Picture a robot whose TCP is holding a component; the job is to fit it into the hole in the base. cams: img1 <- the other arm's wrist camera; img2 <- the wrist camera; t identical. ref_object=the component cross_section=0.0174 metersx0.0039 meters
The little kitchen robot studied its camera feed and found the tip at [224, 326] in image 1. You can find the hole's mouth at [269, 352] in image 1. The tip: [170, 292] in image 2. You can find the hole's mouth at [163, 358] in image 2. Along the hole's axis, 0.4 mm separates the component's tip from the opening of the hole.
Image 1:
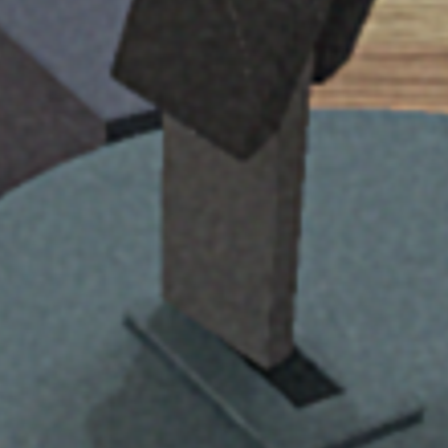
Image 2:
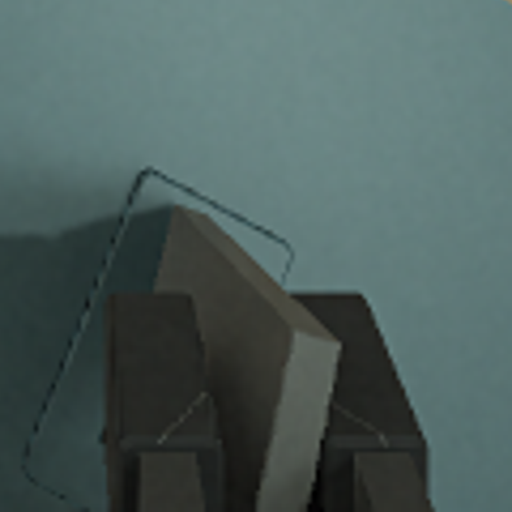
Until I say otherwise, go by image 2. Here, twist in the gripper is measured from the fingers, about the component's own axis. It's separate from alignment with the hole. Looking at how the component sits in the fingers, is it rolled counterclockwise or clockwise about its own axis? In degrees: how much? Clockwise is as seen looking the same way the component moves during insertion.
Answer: 17 deg clockwise
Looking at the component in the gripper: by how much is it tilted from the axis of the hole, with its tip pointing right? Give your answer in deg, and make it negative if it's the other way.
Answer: 2
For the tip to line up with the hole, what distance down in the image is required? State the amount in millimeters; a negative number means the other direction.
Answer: 6.3
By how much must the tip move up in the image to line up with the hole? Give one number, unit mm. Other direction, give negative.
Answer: -6.3
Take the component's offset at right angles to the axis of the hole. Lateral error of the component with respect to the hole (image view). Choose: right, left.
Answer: Right
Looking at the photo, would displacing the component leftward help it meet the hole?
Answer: Yes
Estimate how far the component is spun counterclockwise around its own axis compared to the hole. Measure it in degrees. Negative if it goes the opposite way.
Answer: 9
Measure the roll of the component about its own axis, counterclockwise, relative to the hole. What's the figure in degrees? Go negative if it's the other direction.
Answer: 9
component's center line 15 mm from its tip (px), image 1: [229, 212]
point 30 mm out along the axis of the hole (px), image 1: [285, 105]
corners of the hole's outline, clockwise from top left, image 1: [197, 316], [243, 300], [346, 390], [298, 408]
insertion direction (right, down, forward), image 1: [-0.06, 0.81, 0.58]
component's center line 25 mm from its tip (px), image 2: [218, 360]
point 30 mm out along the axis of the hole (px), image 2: [230, 455]
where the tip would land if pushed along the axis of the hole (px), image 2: [170, 292]
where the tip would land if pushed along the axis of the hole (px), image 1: [224, 329]
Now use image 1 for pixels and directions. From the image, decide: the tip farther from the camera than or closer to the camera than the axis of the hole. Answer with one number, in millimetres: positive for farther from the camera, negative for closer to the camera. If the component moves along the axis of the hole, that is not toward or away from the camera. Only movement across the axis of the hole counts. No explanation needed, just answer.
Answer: 3.9
